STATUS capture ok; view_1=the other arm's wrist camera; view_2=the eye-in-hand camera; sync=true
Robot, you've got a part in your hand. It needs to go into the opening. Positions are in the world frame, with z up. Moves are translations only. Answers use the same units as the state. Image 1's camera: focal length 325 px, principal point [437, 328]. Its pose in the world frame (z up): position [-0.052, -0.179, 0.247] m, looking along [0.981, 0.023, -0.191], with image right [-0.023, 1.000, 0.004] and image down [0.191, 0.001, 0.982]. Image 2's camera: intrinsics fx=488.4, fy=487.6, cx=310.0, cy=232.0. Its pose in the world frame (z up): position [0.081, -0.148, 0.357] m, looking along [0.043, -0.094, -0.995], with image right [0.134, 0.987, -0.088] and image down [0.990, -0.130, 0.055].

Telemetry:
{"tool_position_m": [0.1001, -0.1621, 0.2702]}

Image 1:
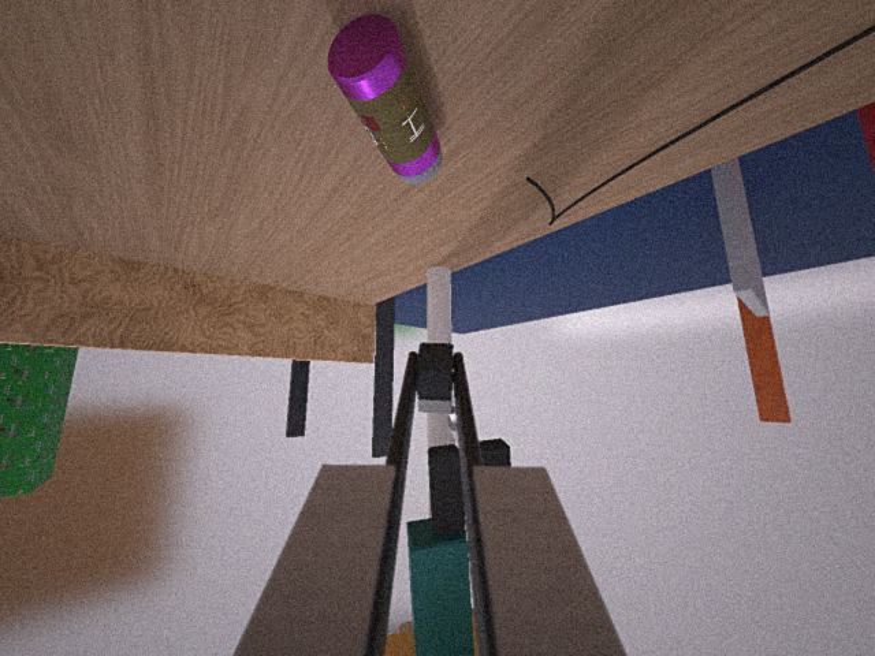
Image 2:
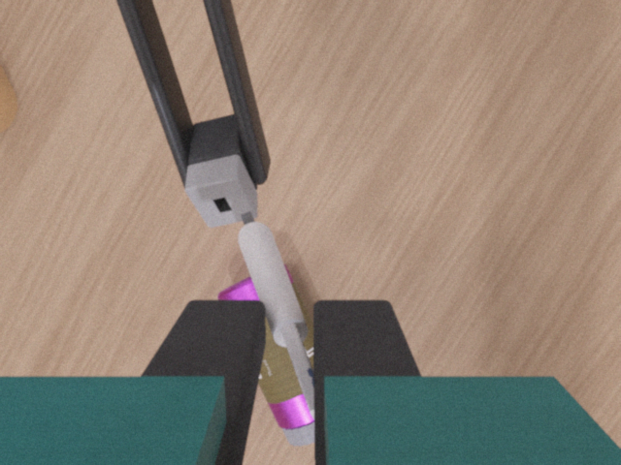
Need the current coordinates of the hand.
[0.1001, -0.1621, 0.2702]
